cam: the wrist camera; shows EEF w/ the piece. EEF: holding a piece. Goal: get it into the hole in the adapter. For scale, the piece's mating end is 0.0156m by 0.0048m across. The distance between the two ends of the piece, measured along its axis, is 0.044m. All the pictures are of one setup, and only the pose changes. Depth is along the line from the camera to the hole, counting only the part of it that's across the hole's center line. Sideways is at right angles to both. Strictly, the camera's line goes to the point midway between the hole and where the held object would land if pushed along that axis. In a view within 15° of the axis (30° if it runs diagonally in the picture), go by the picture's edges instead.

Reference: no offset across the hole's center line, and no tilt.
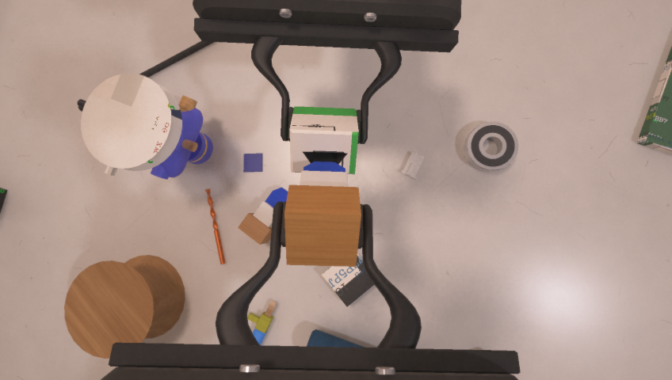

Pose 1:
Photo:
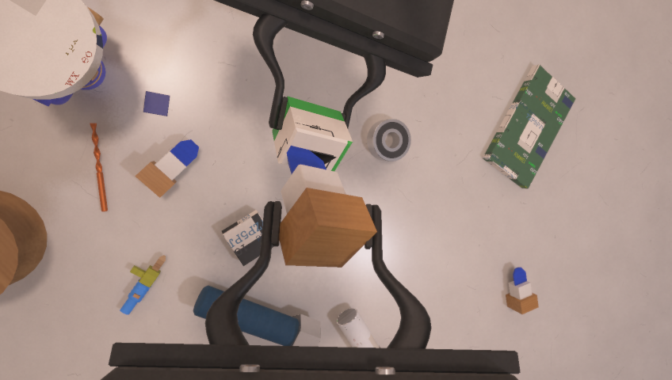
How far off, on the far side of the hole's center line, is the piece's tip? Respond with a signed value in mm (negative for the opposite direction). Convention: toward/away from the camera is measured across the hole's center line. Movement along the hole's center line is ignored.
-16.5

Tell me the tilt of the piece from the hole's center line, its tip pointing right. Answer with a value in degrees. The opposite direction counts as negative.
-3

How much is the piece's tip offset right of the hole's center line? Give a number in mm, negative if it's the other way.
-5.5
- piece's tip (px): [298, 149]

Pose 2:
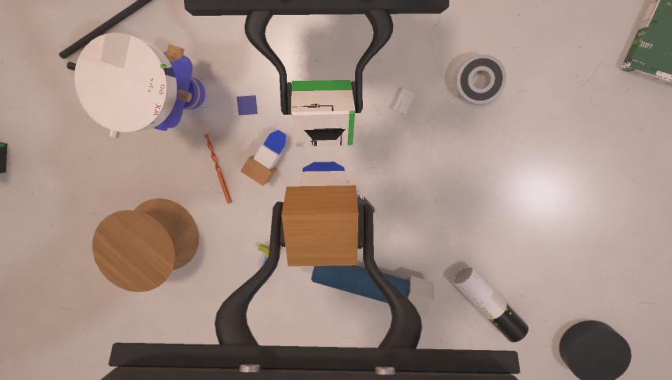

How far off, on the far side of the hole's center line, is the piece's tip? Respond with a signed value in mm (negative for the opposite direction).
-4.0

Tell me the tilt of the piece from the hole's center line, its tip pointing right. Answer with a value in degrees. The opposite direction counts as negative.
3

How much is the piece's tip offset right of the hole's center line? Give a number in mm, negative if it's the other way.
-1.1
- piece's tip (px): [324, 164]

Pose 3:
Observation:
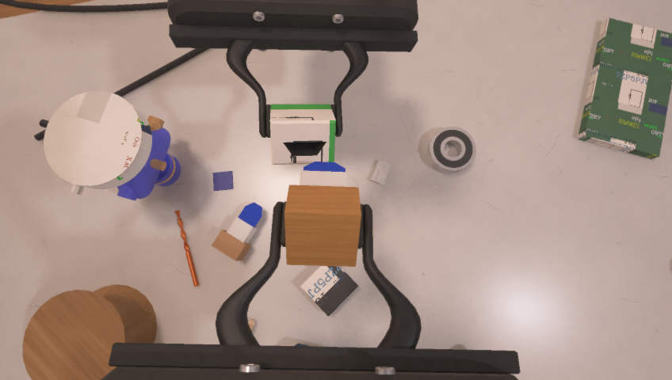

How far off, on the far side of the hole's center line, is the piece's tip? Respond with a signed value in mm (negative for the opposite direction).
2.2

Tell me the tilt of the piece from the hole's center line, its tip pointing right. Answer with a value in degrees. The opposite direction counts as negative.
8

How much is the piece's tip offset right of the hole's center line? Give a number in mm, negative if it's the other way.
6.6
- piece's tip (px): [324, 164]

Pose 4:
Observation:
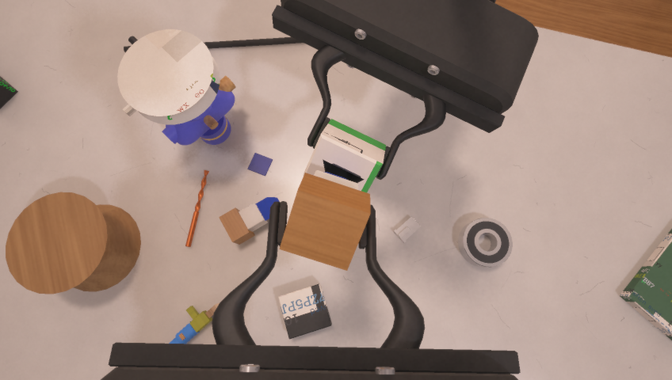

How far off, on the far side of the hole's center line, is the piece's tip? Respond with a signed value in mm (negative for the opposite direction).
1.3

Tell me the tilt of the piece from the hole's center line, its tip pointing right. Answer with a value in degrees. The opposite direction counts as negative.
-4

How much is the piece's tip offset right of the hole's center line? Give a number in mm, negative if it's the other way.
-1.6
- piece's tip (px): [335, 177]

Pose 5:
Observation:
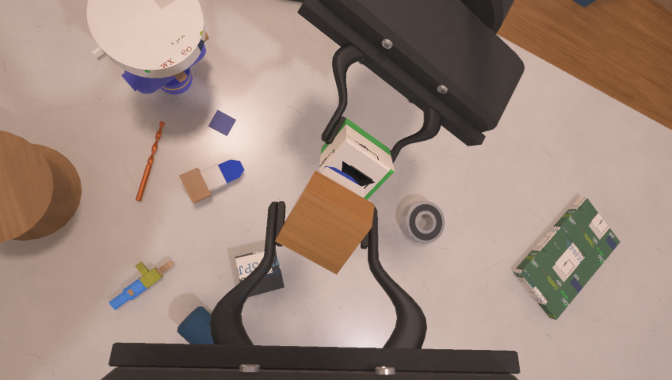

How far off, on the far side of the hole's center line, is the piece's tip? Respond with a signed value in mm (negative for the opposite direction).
-9.1

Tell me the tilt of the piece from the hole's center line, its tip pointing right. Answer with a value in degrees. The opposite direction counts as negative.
8

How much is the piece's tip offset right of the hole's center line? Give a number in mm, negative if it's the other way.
-5.2
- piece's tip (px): [341, 174]

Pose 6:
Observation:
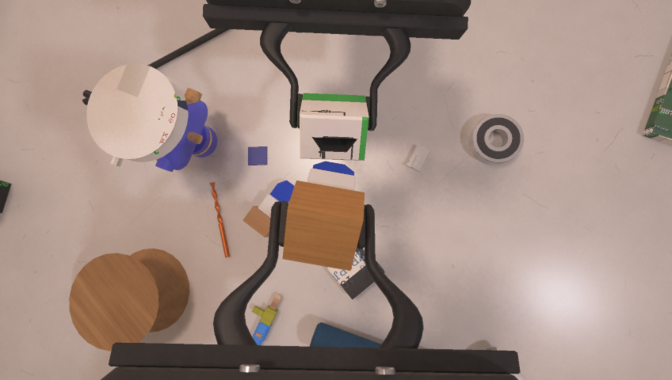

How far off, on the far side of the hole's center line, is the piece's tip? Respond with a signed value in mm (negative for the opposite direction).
5.2

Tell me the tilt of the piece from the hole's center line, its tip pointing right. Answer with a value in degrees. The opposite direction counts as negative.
6

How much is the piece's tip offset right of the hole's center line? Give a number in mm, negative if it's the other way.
0.0
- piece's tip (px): [334, 165]

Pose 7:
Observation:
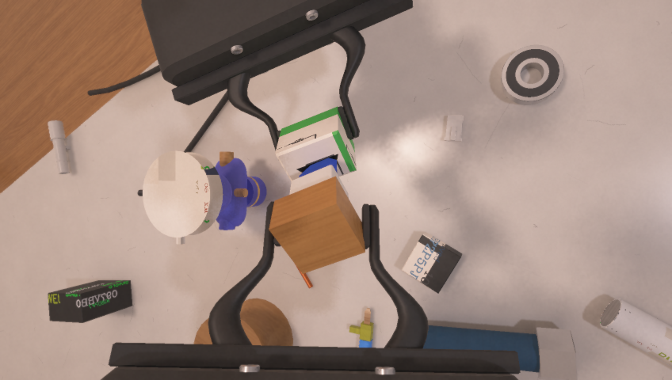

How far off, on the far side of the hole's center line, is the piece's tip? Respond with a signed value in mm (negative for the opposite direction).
-2.3

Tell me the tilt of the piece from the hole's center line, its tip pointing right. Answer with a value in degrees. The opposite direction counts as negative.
-1

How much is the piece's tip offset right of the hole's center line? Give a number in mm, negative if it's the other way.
0.2
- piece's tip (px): [320, 164]
